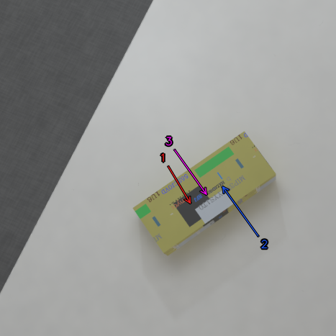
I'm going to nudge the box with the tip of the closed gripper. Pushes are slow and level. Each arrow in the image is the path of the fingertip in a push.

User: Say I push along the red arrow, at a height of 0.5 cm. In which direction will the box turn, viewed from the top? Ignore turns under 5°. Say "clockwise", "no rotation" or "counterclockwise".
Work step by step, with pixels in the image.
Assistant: The push goes from (168, 166) to (190, 203).
In the image, it goes mostly down.
The center of mass is at (206, 193).
The push's line passes left of the center of mass.
Pushing down, left of the center of mass, turns it counterclockwise.
Answer: counterclockwise
